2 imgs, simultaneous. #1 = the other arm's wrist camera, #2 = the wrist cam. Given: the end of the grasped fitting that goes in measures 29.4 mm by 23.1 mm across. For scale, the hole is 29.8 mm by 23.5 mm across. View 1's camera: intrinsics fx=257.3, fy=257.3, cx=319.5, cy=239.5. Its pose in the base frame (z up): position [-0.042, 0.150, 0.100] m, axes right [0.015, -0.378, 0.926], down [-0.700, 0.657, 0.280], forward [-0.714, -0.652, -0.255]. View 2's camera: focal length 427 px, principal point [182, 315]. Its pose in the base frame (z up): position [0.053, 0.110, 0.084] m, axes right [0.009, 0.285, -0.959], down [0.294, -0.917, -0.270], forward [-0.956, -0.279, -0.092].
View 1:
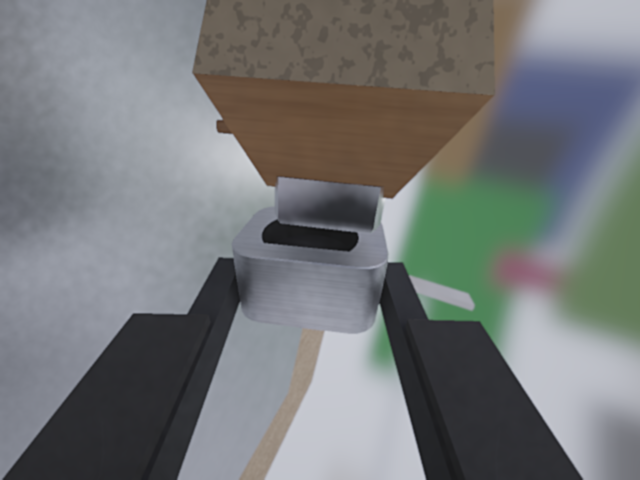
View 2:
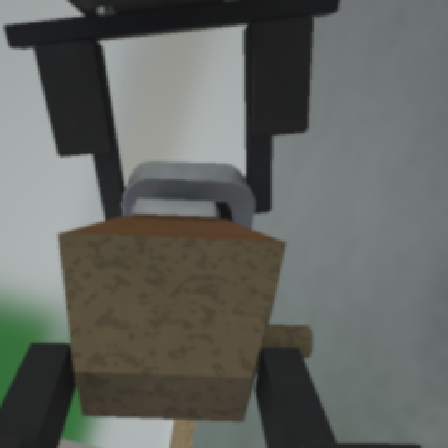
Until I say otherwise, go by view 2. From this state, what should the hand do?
Swing the grasped fitting's rear end 5.9° toward the viewer, pivoting on its tip. Shift the grasped fitting 0.0050 m to the right and 0.0040 m away from the viewer. Then slide it straight in.
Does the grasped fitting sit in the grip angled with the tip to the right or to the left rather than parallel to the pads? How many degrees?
1.4° right
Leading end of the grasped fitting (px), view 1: [327, 218]
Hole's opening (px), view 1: [310, 233]
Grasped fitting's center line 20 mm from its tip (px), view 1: [334, 142]
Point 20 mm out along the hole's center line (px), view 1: [312, 168]
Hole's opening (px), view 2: [190, 226]
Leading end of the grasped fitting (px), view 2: [175, 223]
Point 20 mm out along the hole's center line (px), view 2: [191, 249]
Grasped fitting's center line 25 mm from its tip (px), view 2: [172, 263]
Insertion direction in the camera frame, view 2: [-0.01, -0.54, 0.84]
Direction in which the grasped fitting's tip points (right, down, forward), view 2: [0.02, -0.63, 0.78]
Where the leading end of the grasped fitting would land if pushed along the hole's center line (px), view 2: [175, 215]
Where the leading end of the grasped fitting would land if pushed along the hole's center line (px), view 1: [326, 240]
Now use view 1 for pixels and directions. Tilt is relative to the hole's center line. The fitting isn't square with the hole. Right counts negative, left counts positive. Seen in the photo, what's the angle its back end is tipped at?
-2.0°
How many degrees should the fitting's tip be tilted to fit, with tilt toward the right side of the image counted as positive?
2.0°
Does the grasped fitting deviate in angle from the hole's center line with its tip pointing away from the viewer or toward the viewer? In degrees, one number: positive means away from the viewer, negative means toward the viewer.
-5.8
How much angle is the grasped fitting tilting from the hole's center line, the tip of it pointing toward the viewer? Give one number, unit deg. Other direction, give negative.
5.8
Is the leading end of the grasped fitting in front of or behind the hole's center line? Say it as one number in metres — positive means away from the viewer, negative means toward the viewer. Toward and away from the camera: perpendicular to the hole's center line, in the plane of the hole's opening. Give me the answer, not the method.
-0.0042
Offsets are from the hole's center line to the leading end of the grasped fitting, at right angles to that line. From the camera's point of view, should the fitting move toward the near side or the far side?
Toward the far side.
